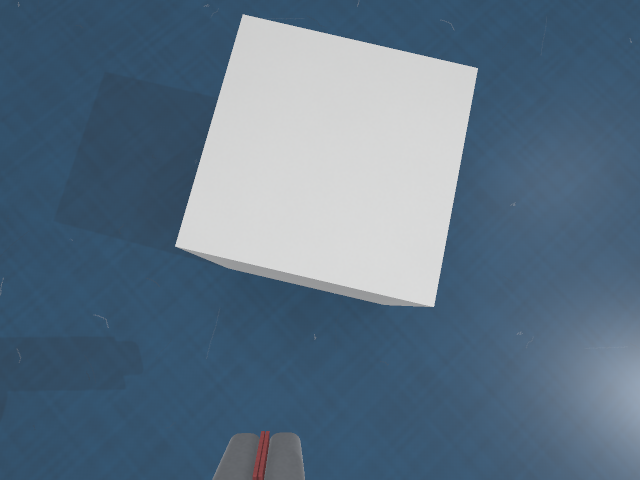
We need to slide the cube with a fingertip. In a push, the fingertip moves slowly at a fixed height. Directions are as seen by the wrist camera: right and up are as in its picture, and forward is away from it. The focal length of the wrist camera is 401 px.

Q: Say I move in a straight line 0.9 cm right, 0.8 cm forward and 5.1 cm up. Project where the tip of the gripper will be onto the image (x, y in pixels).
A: (306, 232)

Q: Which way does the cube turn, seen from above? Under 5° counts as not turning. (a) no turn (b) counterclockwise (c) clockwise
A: a

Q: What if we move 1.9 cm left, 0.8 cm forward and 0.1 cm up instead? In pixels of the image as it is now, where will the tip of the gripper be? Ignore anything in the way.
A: (193, 433)
